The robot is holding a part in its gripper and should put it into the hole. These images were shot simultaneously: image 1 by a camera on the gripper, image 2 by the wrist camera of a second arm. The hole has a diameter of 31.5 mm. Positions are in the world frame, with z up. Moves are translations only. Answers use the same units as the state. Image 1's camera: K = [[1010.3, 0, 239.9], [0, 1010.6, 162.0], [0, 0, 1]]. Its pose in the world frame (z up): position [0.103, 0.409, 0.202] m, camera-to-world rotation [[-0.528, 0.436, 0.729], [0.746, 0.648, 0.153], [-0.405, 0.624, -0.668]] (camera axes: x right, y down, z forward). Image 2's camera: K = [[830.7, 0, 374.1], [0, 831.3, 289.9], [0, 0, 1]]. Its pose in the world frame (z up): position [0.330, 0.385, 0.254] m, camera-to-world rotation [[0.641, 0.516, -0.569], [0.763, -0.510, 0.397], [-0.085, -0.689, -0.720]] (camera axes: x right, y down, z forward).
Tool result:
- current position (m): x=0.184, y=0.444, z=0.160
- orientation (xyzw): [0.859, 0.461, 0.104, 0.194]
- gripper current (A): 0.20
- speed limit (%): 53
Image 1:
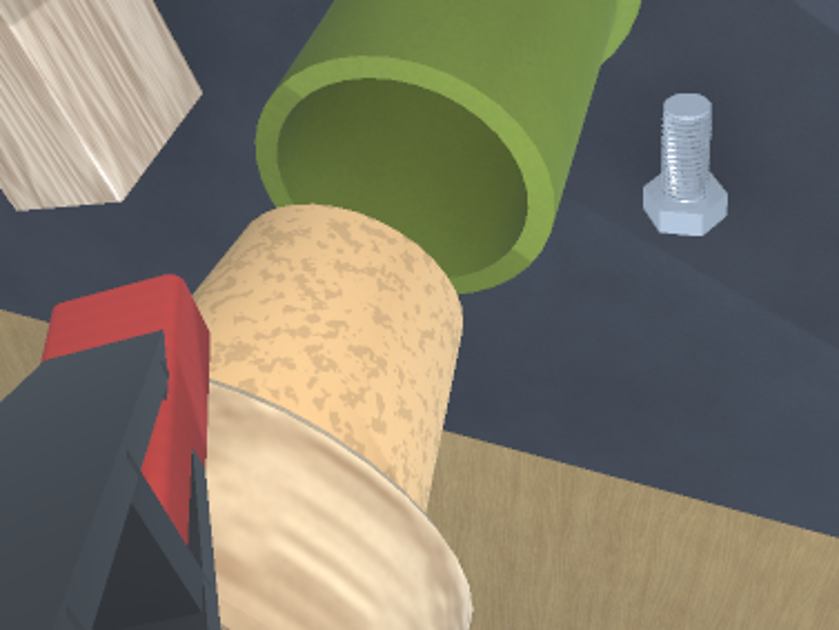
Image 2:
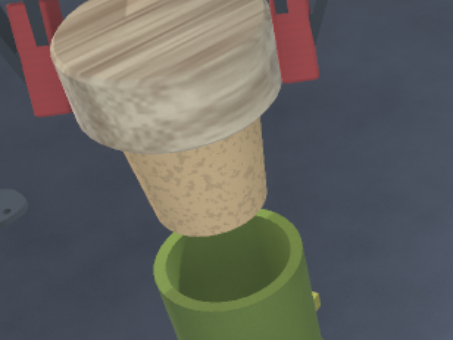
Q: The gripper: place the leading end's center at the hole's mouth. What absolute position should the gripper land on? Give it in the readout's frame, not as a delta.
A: x=0.184, y=0.444, z=0.141

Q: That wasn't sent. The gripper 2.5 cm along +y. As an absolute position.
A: x=0.184, y=0.469, z=0.160
